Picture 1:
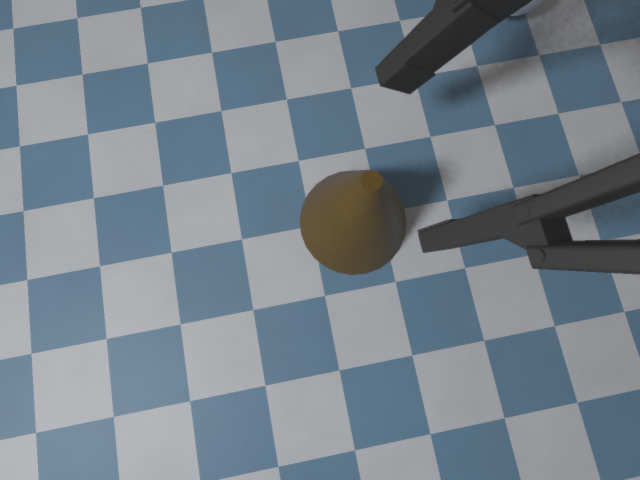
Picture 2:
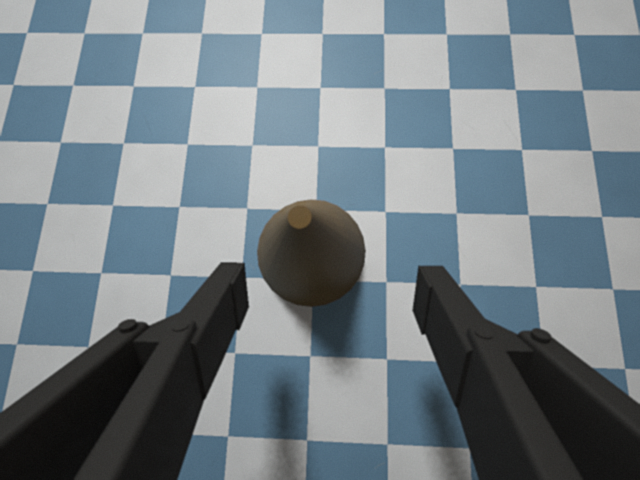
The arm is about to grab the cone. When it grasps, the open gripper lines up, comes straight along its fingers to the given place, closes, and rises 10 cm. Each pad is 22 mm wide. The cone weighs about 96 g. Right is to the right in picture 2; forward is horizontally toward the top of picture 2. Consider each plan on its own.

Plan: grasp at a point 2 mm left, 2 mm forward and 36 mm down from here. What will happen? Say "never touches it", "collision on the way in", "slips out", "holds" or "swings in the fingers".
slips out

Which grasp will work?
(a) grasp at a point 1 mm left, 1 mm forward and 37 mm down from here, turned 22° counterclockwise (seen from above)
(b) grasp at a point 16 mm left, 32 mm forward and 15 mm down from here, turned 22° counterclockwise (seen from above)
(b)

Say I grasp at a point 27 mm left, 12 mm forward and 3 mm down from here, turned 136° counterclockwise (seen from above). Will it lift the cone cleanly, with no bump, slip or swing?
No.
